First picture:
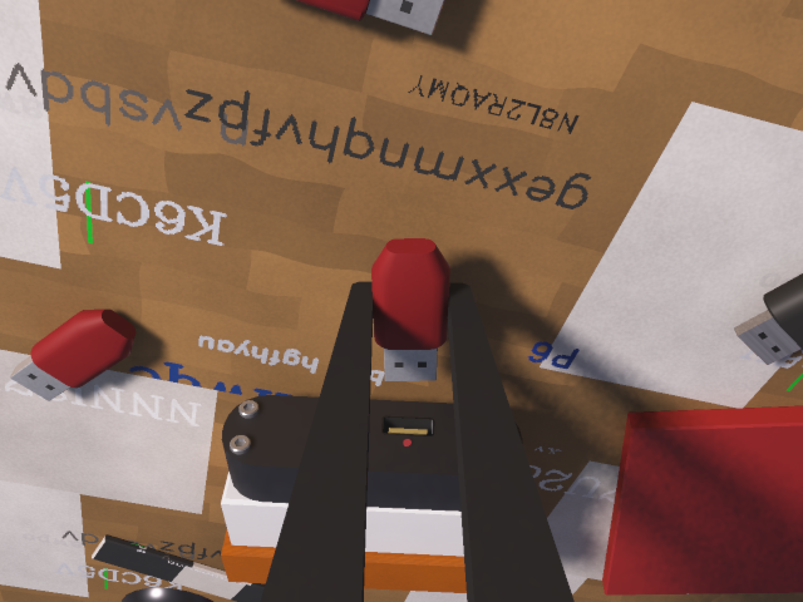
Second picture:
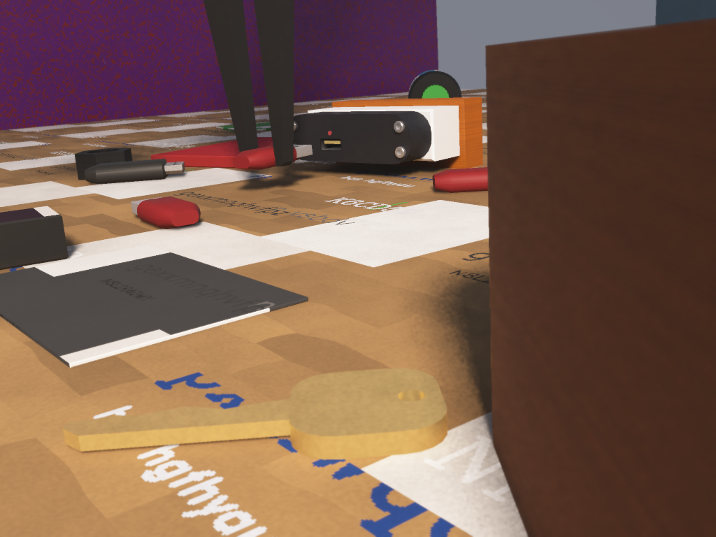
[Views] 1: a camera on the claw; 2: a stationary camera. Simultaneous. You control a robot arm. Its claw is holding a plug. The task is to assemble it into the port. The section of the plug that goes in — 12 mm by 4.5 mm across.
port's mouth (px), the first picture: (408, 426)
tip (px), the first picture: (410, 374)
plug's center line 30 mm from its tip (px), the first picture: (410, 276)
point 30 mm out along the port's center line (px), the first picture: (411, 343)
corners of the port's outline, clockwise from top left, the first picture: (383, 417), (432, 419), (432, 435), (382, 432)
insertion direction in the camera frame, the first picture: [-0.02, 0.73, 0.68]
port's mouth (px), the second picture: (330, 144)
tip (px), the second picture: (302, 149)
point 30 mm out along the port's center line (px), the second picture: (285, 152)
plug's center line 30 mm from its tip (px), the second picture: (254, 159)
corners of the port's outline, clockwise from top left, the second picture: (320, 138), (340, 139), (341, 150), (321, 149)
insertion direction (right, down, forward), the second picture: [0.64, -0.23, 0.73]
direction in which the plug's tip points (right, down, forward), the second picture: [0.61, -0.25, 0.75]
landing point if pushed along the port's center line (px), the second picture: (330, 144)
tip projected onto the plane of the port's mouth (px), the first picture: (408, 425)

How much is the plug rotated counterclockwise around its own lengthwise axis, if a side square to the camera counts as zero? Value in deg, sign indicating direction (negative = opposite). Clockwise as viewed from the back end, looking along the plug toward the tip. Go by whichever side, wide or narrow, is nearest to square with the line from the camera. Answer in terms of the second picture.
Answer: -7

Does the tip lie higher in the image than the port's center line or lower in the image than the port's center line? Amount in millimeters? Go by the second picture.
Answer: 0 mm

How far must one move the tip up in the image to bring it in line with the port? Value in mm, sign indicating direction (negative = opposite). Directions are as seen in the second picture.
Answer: 0

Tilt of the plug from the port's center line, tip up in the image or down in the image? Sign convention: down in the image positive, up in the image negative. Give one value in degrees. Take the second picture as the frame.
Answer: -1

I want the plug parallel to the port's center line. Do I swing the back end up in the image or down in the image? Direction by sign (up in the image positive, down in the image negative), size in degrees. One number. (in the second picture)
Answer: +1

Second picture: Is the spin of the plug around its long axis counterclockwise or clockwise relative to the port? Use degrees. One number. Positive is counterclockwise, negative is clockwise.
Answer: +3
